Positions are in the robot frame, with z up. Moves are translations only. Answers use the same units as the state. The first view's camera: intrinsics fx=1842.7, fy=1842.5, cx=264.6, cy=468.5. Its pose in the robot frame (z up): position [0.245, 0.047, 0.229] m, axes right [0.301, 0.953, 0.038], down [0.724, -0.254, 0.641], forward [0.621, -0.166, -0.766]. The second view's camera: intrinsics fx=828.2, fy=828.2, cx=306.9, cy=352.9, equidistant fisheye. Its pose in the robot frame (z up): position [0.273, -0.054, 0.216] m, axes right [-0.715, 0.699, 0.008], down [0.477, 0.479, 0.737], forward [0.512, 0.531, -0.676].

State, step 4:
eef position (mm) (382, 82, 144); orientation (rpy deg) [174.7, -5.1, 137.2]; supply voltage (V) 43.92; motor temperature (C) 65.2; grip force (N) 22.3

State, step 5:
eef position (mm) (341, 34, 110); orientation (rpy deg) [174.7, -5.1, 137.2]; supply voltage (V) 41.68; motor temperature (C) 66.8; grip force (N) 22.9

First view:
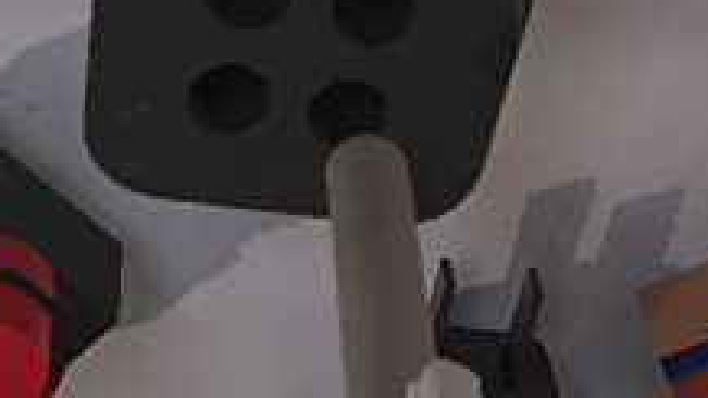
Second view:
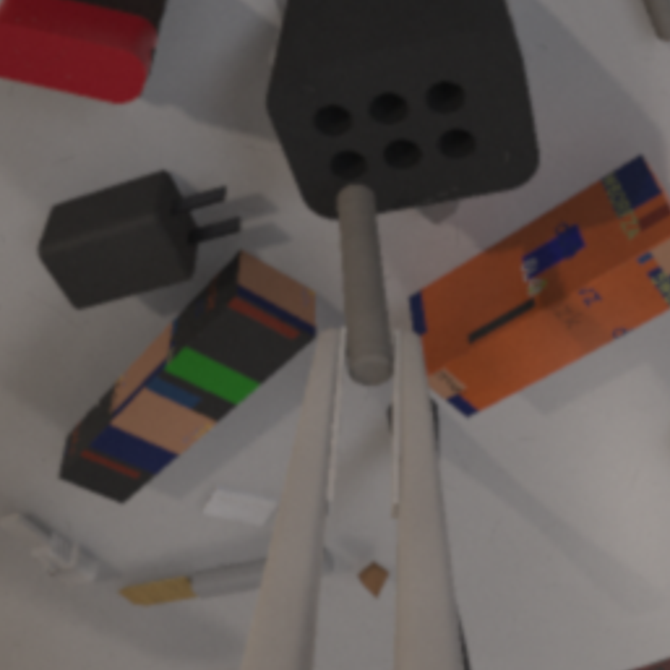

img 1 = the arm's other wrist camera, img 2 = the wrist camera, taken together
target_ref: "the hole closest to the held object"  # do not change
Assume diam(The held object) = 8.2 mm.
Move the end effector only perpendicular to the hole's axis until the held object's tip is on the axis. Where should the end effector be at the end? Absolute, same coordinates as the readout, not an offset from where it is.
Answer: (342, 33, 110)

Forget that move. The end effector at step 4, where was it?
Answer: (382, 82, 144)
